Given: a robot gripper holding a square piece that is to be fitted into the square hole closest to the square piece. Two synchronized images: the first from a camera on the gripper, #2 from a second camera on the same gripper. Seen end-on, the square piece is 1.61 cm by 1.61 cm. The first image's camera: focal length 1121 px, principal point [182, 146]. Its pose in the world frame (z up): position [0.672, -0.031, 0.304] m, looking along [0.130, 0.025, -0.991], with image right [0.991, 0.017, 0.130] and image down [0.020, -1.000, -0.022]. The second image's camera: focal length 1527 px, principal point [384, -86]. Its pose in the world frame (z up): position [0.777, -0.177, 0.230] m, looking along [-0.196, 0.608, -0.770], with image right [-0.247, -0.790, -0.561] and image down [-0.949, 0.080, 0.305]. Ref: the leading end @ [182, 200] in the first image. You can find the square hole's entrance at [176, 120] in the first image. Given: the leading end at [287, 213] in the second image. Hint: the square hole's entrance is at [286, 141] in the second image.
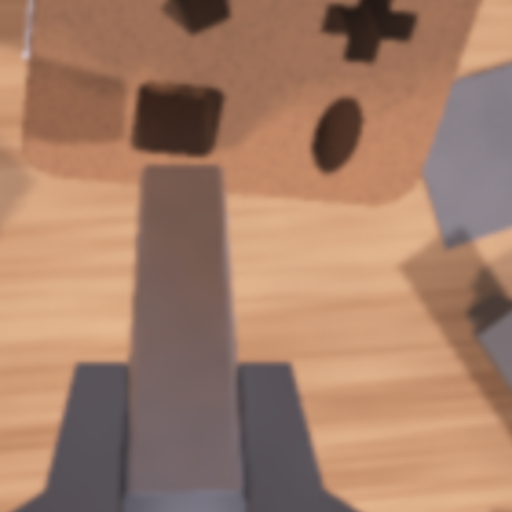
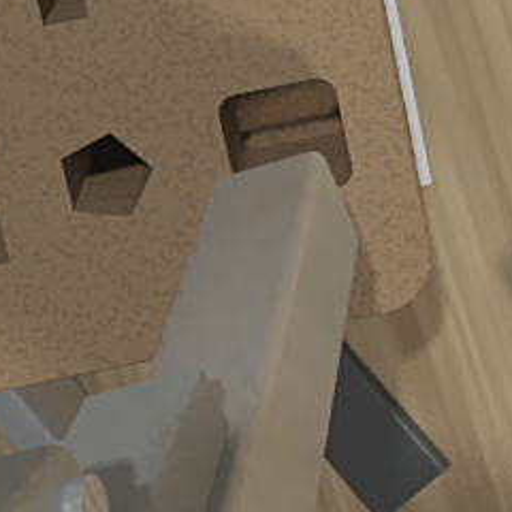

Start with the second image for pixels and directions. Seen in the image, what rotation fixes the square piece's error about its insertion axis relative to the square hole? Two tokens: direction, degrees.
clockwise 9
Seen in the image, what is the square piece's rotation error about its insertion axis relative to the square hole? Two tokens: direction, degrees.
anticlockwise 9
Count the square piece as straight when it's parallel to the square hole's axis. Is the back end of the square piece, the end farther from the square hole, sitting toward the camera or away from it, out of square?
Away from it
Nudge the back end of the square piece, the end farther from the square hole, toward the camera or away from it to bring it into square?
Toward the camera
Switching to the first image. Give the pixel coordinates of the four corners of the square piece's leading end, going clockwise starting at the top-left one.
[139, 164], [224, 163], [223, 235], [141, 235]
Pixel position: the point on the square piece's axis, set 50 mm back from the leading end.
[183, 367]
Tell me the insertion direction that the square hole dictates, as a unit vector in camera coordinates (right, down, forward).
[-0.05, -0.59, 0.80]
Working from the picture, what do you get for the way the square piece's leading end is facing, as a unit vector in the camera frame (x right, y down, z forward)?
[0.00, -0.47, 0.88]
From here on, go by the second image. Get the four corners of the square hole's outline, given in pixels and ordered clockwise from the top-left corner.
[214, 98], [332, 74], [356, 184], [239, 207]
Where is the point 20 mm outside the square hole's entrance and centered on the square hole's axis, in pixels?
[284, 195]
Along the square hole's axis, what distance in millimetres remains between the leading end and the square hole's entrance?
26.2 mm
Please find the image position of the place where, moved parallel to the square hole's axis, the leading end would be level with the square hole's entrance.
[289, 141]
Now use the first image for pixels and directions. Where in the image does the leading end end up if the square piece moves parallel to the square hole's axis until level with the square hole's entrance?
[176, 122]
